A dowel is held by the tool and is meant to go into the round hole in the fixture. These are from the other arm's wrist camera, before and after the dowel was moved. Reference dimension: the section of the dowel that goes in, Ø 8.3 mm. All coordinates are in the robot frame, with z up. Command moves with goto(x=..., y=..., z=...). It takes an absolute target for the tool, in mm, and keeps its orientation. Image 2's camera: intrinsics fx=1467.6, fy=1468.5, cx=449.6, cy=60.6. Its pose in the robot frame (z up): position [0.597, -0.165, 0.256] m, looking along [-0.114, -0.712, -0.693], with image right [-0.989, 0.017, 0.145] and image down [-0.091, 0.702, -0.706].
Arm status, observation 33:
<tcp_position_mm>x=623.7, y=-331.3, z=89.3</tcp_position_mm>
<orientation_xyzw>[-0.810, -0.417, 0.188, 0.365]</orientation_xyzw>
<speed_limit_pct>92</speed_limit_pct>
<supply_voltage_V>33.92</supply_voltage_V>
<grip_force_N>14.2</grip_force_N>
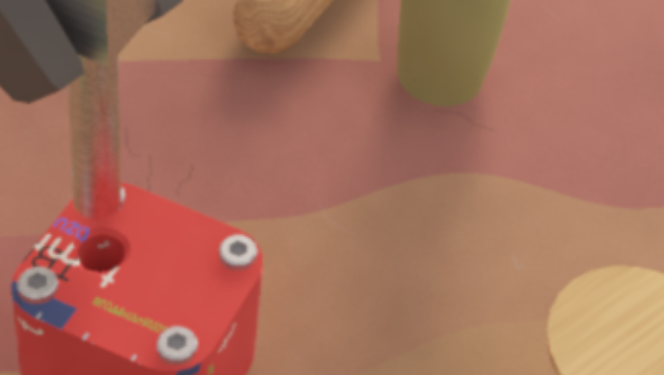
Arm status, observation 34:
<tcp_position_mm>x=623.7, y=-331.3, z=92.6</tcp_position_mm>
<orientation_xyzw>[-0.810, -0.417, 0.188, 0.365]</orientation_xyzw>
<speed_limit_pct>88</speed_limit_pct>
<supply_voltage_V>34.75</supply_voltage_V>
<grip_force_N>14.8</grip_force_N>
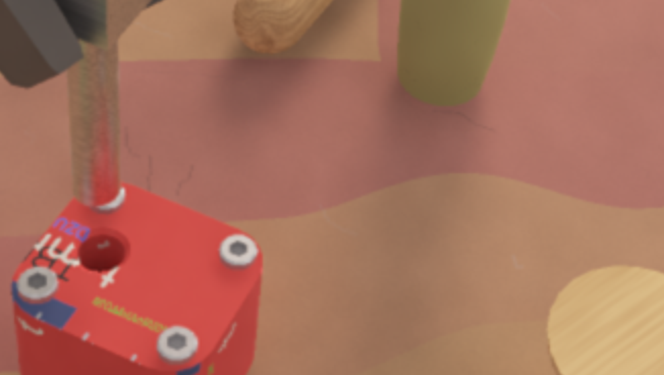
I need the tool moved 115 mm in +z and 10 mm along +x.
goto(x=633.7, y=-331.3, z=207.6)
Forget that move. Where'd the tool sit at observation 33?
x=623.7, y=-331.3, z=89.3
